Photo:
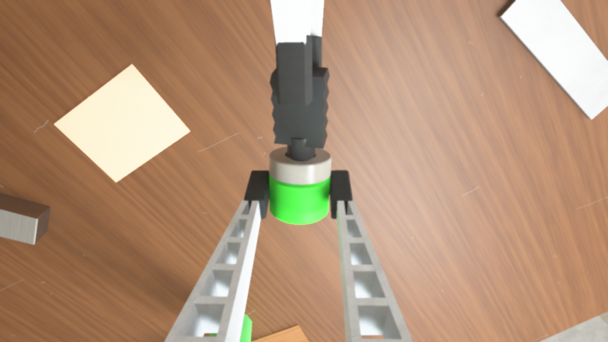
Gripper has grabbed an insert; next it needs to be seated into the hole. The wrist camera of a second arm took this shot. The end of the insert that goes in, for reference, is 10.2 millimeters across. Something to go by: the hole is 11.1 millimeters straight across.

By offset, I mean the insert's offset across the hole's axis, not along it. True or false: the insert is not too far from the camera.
True
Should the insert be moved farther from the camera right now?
Yes
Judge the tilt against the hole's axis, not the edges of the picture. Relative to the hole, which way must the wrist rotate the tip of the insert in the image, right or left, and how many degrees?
Left, 2 degrees
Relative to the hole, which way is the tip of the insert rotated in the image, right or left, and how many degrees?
Right, 2 degrees
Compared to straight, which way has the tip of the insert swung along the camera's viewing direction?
Away from the camera
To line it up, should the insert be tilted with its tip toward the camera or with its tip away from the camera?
Tilt it 15° with its tip toward the camera.
